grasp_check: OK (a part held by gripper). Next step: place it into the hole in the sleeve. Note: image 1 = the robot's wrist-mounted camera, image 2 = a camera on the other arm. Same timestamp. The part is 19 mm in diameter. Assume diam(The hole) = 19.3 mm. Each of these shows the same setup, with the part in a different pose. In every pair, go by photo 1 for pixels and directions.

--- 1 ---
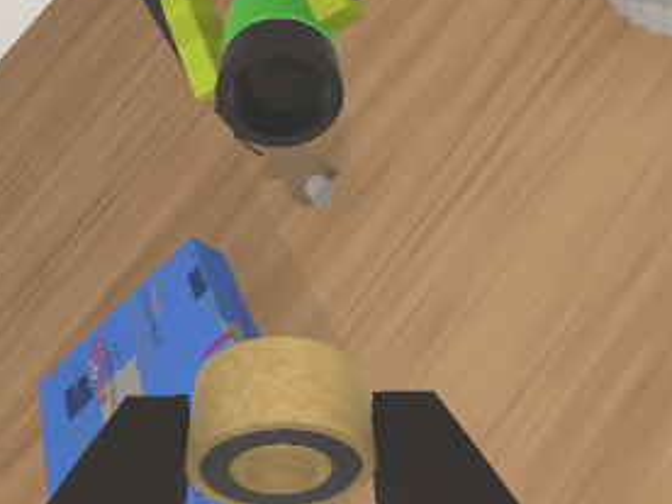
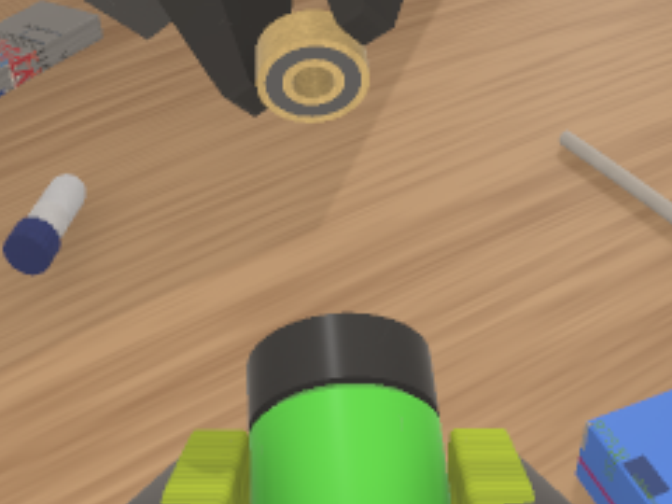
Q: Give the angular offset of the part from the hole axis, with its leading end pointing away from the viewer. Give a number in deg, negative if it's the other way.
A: 0

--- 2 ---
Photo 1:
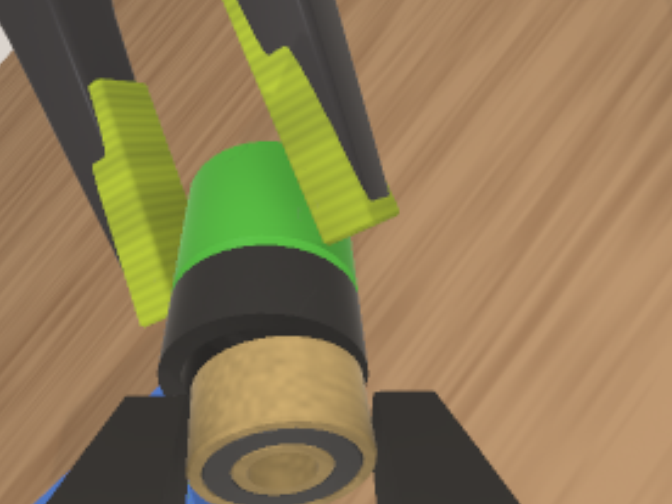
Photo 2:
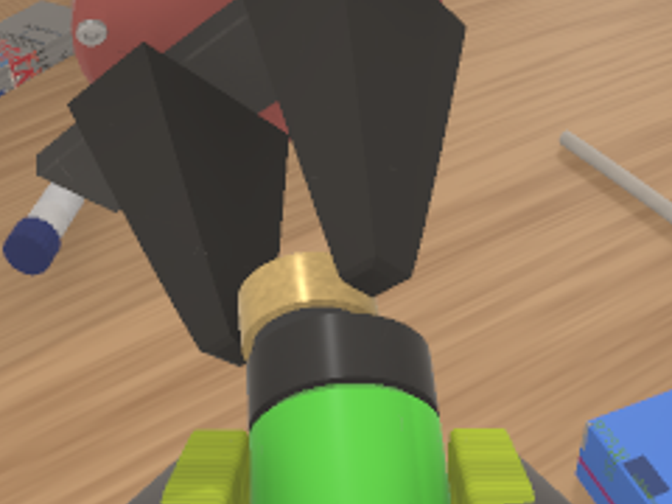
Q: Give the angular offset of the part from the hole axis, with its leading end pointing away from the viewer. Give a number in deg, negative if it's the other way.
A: 0

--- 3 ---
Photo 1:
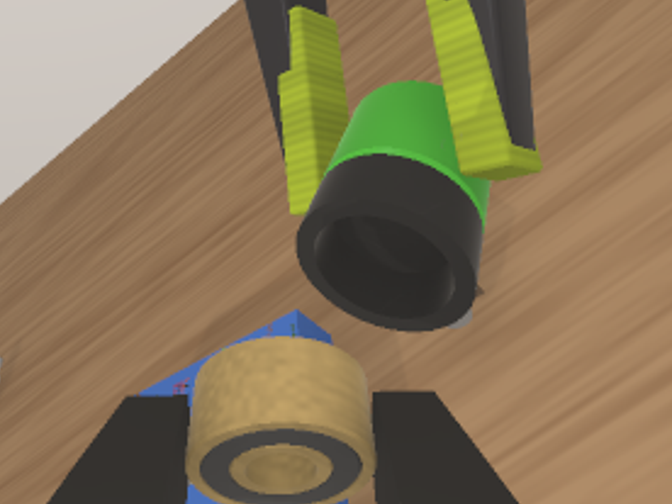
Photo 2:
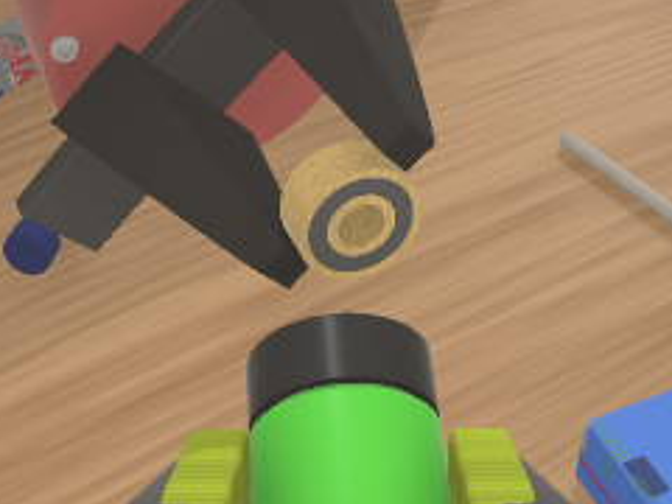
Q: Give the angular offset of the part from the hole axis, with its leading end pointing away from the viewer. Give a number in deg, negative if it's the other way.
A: +4

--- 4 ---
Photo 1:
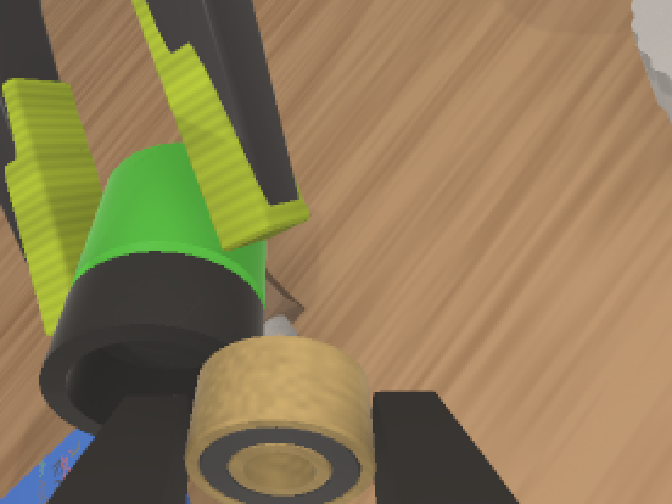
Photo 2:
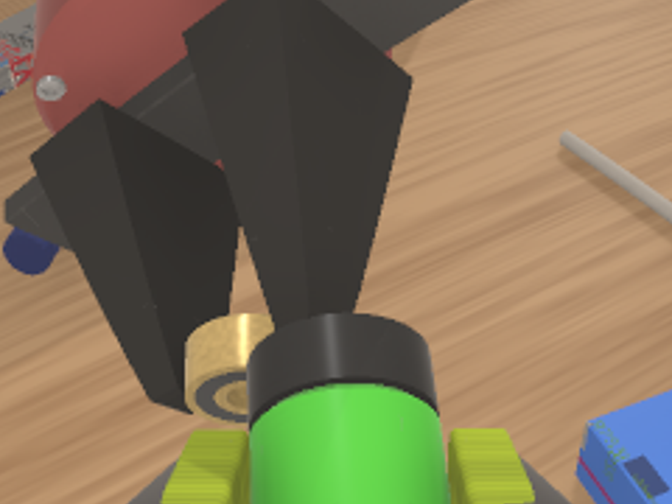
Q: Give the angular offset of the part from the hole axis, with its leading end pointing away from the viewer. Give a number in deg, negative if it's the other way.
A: +1
